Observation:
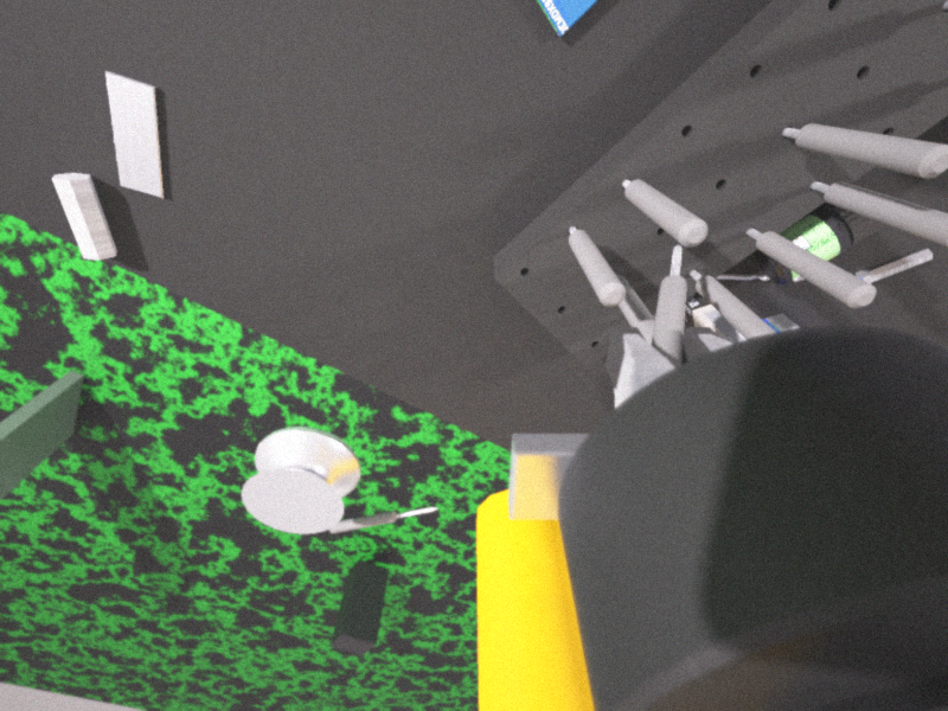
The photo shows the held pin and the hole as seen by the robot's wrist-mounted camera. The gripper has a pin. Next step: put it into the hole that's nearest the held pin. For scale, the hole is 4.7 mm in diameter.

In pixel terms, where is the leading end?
(678, 245)
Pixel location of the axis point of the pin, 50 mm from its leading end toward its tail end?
(672, 298)
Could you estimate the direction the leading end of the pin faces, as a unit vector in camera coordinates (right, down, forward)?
[0.39, -0.57, 0.72]
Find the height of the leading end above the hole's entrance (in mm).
20 mm
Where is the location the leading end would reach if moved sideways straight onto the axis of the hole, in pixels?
(678, 245)
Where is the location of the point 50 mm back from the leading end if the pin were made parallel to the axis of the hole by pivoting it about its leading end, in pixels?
(734, 293)
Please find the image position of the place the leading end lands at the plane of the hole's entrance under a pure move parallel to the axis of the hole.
(661, 231)
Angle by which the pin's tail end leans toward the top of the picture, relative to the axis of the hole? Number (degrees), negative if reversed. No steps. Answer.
-5
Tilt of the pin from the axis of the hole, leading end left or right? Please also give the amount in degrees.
Right, 23 deg
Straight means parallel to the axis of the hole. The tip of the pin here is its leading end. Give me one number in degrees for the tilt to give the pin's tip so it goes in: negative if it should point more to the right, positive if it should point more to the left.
+23°
